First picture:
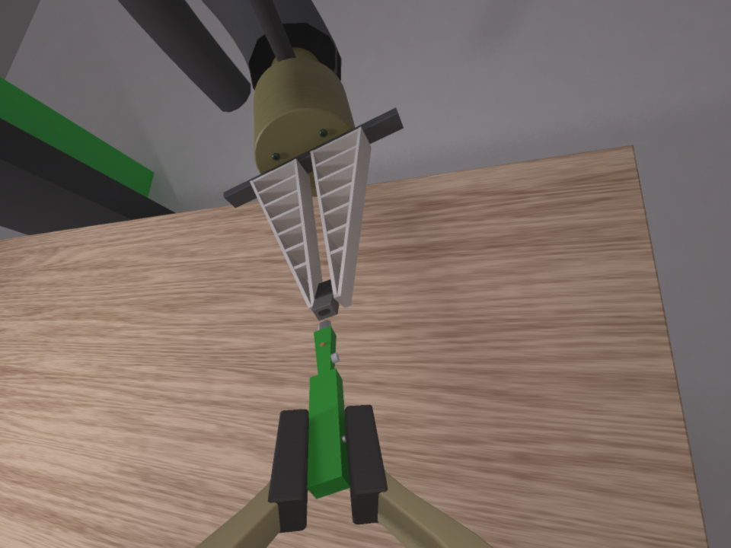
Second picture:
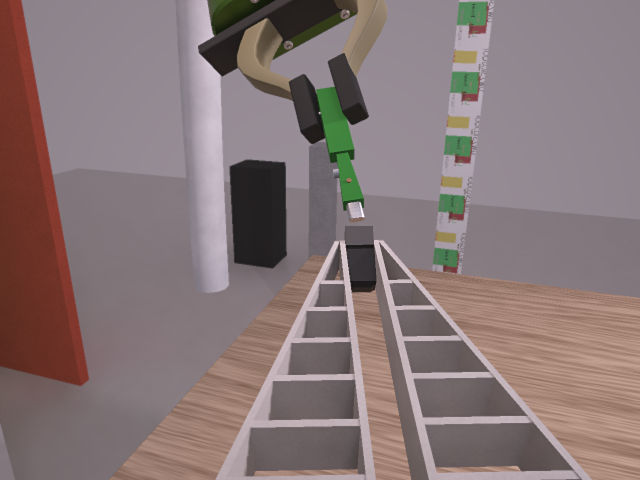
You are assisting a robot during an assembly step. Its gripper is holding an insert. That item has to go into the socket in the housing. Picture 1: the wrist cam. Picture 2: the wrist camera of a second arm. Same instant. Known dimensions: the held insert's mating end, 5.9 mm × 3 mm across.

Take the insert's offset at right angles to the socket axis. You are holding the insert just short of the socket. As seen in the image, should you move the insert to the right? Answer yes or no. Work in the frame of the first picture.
No
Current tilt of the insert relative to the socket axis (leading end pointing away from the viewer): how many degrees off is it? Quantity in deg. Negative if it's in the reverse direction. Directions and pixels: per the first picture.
3.4
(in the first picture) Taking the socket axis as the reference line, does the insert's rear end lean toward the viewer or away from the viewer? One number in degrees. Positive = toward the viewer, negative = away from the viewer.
3.4
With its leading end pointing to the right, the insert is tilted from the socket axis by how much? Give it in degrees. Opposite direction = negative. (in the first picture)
-7.7
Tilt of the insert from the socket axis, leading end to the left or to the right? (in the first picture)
Left
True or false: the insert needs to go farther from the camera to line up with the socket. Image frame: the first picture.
False
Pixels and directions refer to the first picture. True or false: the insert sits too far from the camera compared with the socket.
True
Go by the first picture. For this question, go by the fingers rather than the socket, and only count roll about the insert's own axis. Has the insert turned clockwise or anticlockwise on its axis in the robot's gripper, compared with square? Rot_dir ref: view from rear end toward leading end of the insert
Anticlockwise
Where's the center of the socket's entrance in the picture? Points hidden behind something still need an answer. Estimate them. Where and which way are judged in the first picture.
(324,312)
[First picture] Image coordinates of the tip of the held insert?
(324,323)
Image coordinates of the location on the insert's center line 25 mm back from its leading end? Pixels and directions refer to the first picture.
(325,363)
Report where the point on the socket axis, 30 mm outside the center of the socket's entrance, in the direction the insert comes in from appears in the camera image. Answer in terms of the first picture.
(314,360)
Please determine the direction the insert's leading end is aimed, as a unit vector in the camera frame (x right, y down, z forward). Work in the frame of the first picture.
[-0.11, -0.49, 0.86]
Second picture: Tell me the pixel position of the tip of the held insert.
(357,219)
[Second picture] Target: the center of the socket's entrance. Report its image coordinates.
(358,230)
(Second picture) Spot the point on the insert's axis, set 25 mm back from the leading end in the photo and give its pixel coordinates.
(345,170)
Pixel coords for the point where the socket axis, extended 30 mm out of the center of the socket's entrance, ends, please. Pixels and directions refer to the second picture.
(355,167)
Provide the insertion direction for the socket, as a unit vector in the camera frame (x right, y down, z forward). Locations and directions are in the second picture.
[0.00, 0.85, -0.53]
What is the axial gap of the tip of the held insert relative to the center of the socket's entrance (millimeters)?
5.9
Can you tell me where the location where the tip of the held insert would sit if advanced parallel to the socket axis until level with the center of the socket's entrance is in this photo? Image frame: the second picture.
(357,233)
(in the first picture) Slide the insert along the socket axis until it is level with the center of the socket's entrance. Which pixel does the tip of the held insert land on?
(326,315)
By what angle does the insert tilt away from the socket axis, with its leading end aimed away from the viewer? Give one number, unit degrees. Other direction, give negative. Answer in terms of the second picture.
-1.1
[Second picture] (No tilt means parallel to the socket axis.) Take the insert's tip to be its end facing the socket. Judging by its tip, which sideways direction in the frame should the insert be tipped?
Left
